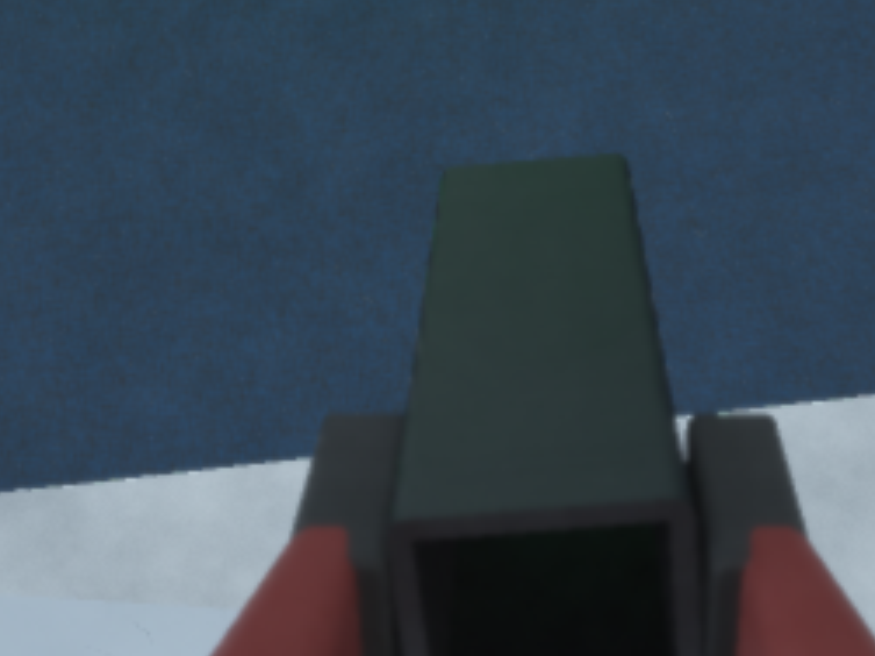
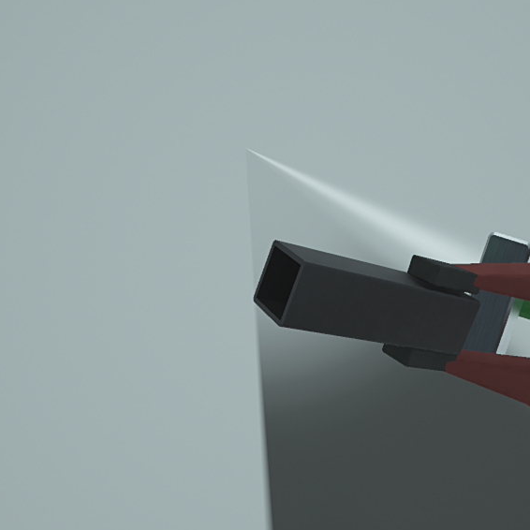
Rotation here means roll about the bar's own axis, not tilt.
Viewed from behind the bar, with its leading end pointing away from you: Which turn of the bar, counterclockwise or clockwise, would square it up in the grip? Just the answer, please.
clockwise
